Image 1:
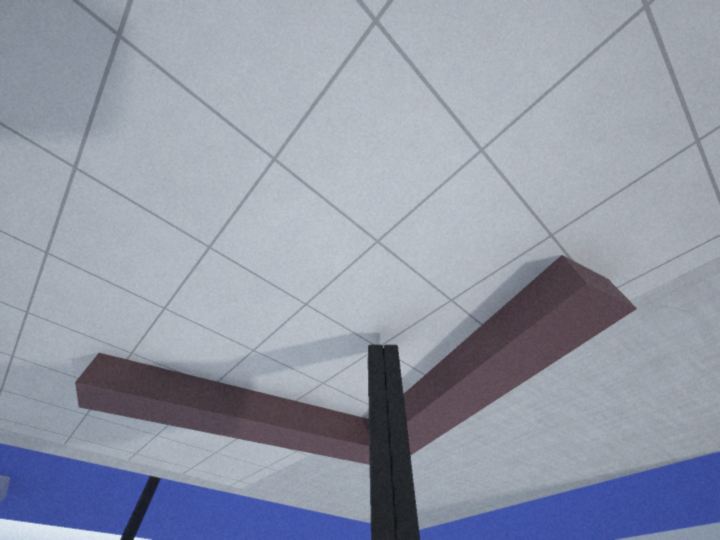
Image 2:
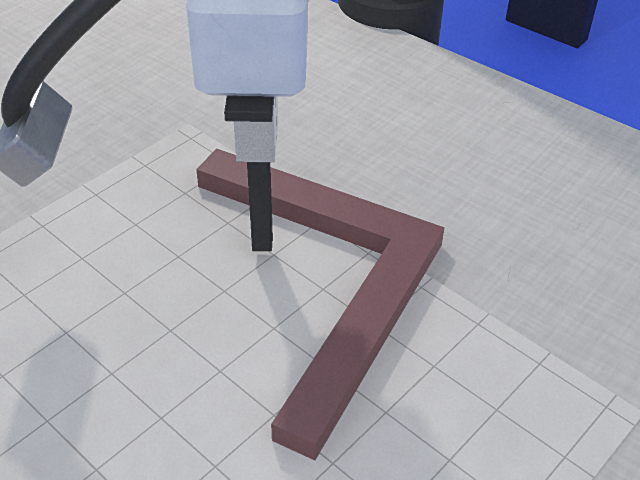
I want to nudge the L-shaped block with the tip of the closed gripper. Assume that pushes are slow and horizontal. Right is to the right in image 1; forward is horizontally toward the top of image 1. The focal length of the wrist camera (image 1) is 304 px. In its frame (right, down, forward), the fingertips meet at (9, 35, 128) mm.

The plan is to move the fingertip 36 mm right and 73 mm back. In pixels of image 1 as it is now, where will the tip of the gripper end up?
(439, 431)

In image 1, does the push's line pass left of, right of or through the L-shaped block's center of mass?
Right of it

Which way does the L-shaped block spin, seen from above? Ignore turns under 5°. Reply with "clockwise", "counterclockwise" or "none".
clockwise

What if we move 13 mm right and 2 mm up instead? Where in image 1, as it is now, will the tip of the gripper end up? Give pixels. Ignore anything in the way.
(413, 357)

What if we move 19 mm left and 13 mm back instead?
(338, 370)
